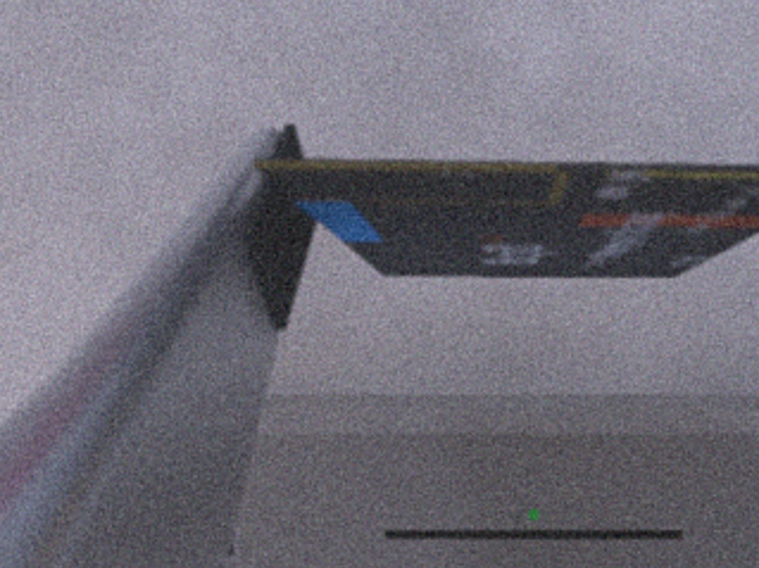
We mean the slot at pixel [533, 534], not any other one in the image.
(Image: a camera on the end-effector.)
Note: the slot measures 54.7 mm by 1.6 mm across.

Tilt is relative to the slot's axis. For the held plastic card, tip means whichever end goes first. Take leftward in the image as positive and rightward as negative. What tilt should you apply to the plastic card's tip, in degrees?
-4°

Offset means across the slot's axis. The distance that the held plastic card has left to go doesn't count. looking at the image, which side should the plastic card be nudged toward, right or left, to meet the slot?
right

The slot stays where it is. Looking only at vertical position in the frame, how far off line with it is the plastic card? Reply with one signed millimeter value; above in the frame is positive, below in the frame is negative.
+47.2 mm

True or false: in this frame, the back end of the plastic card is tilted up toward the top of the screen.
True

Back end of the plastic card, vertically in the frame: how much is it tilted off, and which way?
6°, up
